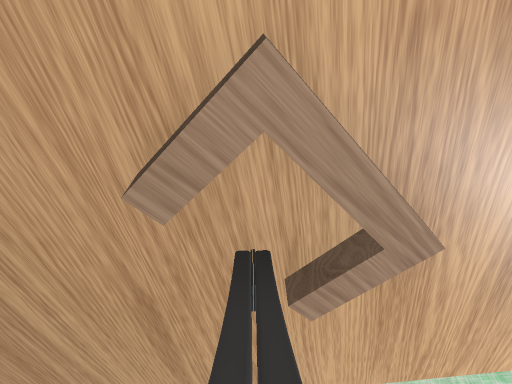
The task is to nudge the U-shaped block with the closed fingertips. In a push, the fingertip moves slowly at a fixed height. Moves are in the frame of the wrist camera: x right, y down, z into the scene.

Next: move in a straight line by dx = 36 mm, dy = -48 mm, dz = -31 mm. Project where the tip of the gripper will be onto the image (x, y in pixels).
(371, 127)

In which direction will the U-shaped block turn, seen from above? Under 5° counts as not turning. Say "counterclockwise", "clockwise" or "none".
none
